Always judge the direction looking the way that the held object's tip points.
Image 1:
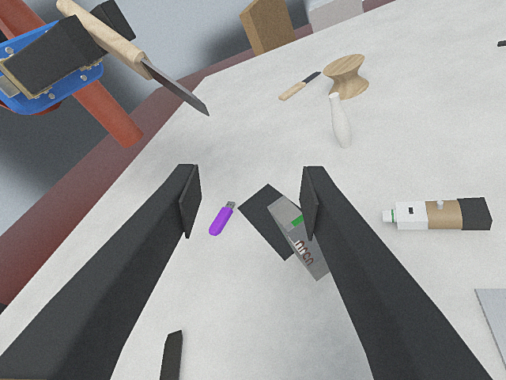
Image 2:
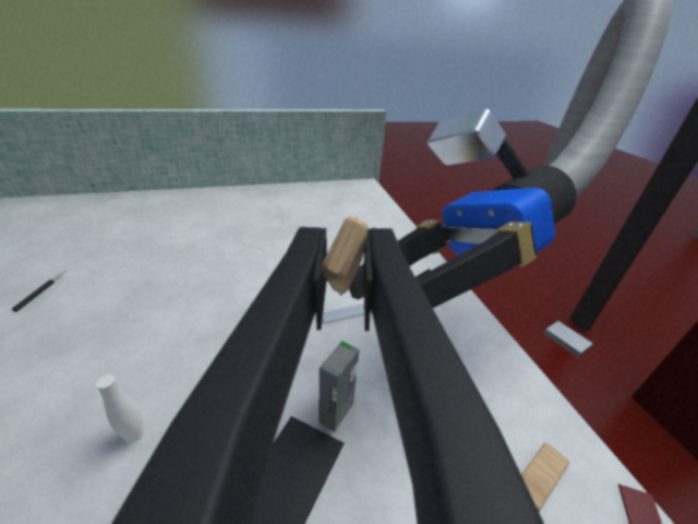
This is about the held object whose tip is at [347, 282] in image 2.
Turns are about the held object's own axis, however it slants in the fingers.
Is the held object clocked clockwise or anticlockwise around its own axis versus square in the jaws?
Clockwise
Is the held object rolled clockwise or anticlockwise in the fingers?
Clockwise
